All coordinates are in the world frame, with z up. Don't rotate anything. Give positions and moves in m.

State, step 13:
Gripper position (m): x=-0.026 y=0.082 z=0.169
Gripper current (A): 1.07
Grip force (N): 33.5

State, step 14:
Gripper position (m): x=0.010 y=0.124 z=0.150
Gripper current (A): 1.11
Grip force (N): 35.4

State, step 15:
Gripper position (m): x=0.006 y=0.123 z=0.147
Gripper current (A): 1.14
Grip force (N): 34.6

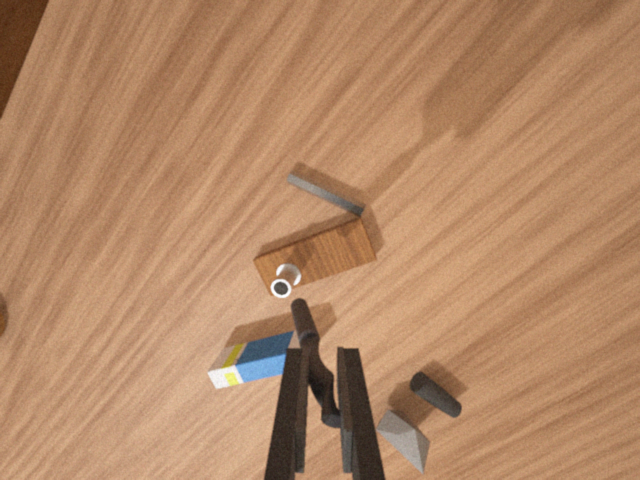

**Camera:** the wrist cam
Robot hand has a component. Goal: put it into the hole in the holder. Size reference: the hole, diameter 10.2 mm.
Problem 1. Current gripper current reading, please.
1.14 A
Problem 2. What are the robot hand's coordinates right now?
x=0.006 y=0.123 z=0.147
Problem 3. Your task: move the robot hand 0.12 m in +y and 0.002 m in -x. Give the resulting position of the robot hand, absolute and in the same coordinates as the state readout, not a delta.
x=0.004 y=0.243 z=0.147
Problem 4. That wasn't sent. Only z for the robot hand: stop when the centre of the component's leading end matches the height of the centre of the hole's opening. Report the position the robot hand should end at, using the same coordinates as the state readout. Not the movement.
x=0.006 y=0.123 z=0.131
